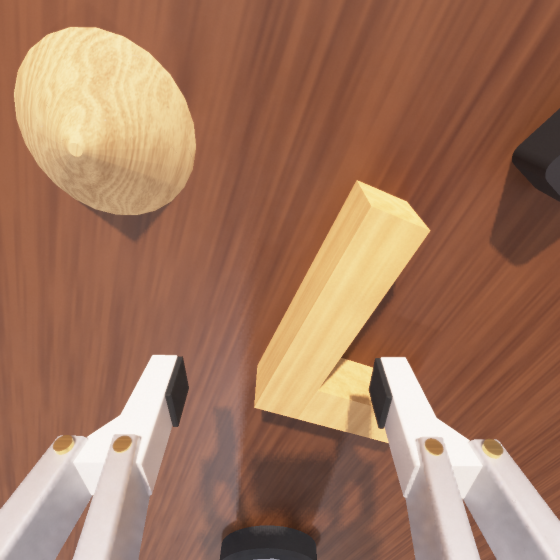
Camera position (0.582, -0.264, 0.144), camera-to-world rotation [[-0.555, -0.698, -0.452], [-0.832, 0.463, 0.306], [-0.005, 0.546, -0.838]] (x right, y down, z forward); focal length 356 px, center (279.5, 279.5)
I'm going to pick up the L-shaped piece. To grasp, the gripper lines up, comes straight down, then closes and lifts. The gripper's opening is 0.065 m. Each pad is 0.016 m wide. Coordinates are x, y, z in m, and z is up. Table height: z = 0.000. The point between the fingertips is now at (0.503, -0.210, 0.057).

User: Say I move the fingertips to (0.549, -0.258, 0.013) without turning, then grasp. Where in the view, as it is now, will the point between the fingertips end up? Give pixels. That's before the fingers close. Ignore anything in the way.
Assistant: (318, 151)

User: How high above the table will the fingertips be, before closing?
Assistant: 0.013 m

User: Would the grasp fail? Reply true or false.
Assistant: true

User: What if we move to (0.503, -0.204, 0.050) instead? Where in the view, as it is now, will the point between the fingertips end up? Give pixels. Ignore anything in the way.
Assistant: (266, 362)

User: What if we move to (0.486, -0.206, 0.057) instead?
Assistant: (294, 402)
